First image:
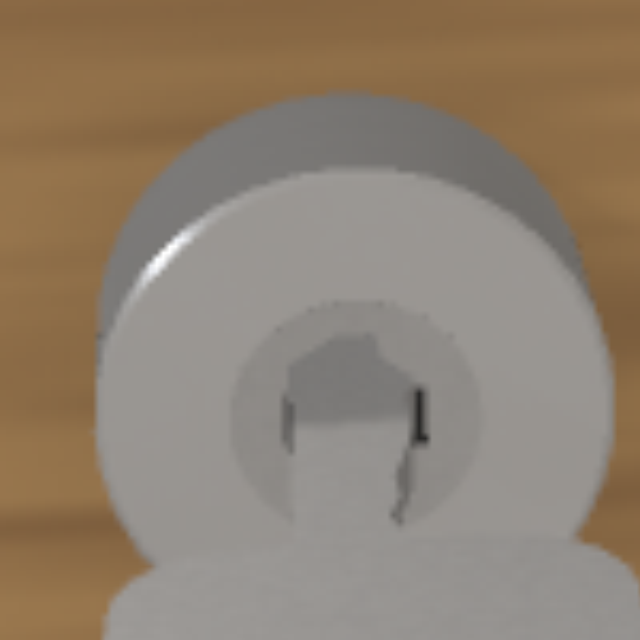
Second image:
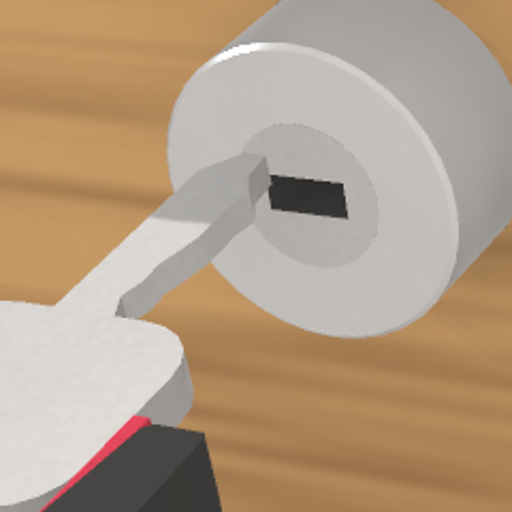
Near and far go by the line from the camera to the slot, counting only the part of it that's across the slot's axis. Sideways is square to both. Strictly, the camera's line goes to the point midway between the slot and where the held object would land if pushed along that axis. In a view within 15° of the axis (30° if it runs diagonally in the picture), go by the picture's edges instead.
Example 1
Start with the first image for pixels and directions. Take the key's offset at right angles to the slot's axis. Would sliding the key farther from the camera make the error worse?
No

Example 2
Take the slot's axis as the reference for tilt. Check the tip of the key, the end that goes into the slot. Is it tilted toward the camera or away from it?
Toward the camera
